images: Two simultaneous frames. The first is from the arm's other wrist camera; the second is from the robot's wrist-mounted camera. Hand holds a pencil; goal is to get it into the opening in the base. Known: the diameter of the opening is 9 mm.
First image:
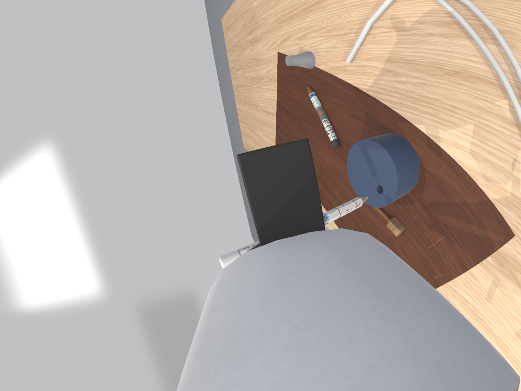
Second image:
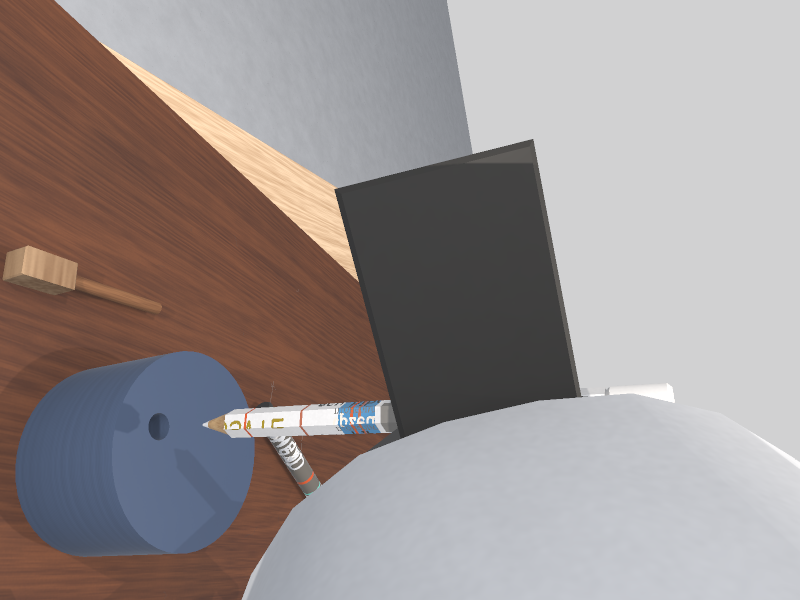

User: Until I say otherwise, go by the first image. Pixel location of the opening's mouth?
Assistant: (379, 189)
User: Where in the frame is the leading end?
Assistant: (367, 197)
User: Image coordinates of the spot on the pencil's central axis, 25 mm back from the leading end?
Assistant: (349, 206)
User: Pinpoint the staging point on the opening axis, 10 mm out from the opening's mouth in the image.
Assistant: (373, 192)
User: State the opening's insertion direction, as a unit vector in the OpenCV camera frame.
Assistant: [0.92, -0.31, 0.24]
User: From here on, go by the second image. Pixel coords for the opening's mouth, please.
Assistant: (159, 426)
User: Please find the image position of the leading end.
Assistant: (203, 424)
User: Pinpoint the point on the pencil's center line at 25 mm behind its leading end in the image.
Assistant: (266, 421)
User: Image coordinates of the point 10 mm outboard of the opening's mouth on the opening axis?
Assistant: (182, 423)
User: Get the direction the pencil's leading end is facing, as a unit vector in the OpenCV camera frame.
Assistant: [-0.89, 0.13, 0.43]
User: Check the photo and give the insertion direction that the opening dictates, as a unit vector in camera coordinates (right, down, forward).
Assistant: [-0.92, 0.19, 0.35]
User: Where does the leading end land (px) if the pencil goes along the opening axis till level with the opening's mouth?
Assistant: (151, 431)
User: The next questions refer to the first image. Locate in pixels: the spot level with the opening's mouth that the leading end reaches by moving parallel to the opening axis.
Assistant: (382, 190)
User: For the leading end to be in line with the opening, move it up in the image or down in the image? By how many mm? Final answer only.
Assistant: 1.4 mm up
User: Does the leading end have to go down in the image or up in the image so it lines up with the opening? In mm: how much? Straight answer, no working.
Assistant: 1.4 mm up
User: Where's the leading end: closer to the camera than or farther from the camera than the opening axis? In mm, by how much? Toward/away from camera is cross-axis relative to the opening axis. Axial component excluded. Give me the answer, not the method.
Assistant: 3.2 mm closer
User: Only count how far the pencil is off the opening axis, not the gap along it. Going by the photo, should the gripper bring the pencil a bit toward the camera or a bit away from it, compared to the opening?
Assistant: A bit away from the camera, 3.2 mm.
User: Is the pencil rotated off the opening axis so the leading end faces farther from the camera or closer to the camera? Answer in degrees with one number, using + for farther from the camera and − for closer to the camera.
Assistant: 6
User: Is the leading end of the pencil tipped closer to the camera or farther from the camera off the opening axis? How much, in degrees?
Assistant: 6° farther
